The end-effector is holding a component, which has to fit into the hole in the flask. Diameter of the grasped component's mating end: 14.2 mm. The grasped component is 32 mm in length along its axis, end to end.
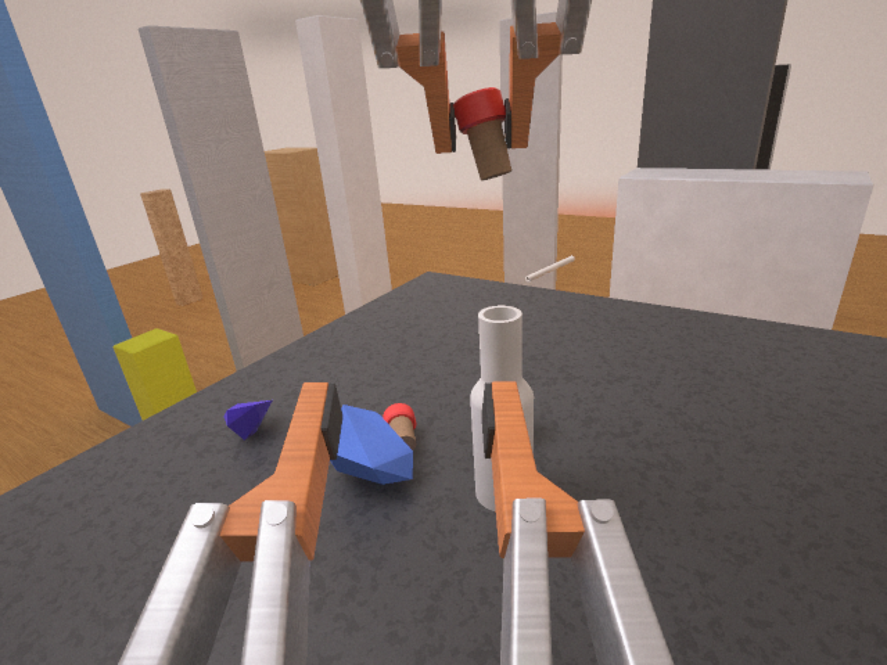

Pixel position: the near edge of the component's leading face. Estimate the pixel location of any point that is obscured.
[495, 174]
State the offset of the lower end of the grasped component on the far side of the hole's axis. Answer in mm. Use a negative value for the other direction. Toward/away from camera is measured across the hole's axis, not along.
10.2
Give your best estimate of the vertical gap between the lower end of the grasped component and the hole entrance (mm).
57.6 mm
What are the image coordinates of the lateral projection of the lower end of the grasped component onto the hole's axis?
[496, 179]
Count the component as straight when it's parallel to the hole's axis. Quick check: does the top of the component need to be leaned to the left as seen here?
No.
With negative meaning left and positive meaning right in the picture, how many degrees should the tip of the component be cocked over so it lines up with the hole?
-14°
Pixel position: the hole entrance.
[499, 313]
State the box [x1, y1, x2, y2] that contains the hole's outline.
[482, 307, 516, 320]
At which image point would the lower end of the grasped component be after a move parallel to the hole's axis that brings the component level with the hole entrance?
[499, 305]
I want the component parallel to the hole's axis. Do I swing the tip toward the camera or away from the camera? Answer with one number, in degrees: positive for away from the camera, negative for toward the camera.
14
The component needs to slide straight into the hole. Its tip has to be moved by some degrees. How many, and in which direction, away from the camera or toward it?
14 degrees, away from the camera.
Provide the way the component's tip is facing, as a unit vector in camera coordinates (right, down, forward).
[0.28, 0.94, 0.19]
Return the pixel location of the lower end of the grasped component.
[496, 175]
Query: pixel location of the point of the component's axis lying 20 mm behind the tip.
[483, 126]
